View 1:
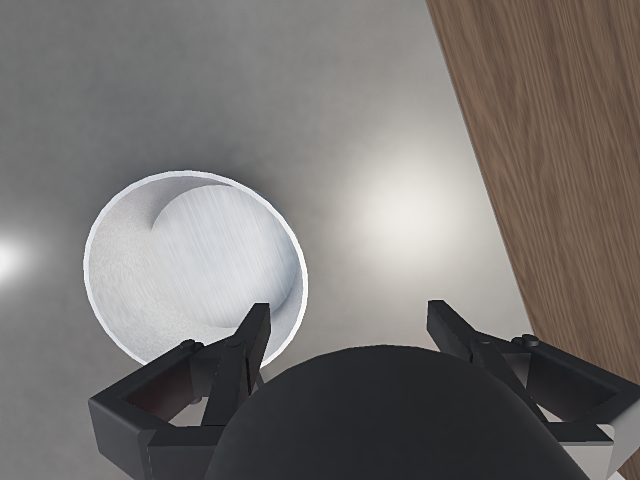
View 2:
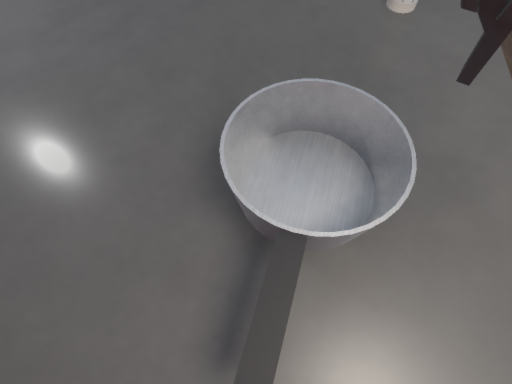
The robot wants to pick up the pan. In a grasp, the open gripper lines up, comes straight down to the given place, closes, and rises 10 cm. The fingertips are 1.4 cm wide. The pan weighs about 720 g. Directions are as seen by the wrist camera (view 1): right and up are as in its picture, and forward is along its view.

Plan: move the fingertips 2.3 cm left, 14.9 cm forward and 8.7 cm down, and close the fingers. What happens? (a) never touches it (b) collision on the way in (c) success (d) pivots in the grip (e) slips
b

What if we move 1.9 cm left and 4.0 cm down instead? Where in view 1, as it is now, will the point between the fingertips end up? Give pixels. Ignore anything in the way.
(305, 406)

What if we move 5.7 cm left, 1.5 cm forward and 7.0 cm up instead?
(228, 166)

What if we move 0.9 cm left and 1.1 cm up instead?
(329, 292)

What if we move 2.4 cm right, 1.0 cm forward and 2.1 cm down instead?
(397, 355)
